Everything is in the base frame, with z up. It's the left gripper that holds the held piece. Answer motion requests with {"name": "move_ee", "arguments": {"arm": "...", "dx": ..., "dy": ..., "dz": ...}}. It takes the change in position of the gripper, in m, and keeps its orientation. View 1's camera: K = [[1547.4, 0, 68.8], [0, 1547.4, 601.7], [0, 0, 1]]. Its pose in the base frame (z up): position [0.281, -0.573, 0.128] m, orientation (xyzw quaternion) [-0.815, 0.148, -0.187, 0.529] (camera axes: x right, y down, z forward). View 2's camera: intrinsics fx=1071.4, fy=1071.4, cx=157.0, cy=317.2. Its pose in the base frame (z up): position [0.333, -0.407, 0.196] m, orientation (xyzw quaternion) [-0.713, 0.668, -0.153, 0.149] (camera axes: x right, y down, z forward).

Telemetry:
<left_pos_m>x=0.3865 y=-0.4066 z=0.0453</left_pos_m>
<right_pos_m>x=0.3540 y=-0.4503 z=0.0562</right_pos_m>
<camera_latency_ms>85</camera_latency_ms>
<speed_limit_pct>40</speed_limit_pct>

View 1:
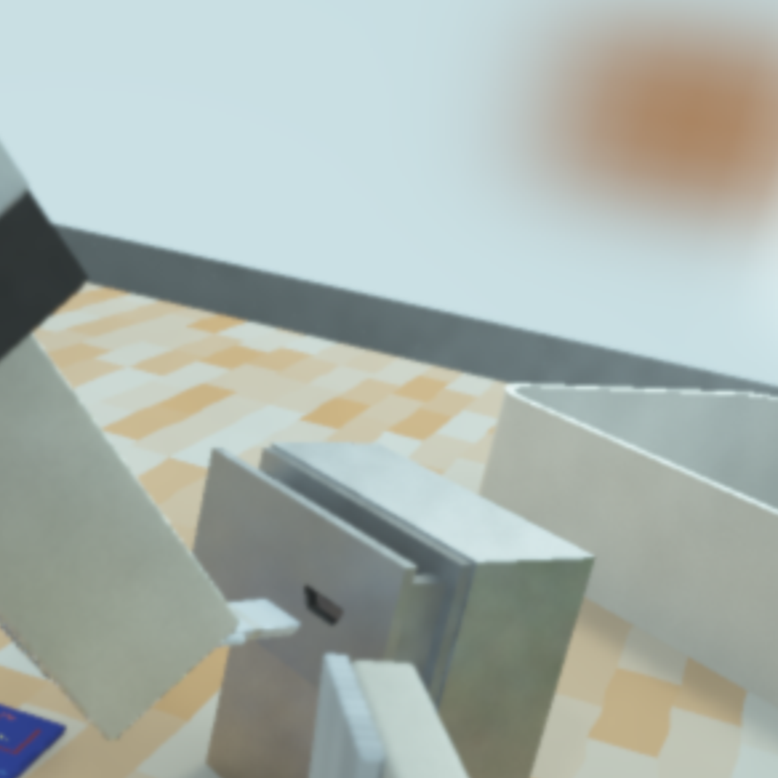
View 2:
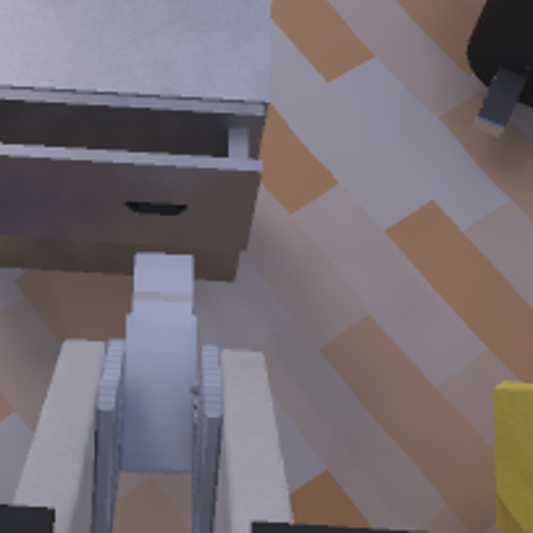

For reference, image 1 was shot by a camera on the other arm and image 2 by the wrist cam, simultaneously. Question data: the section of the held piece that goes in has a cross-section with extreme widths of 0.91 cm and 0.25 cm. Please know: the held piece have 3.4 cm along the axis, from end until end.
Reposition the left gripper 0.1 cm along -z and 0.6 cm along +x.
{"name": "move_ee", "arguments": {"arm": "left", "dx": 0.0060, "dy": 0.0000, "dz": -0.0010}}
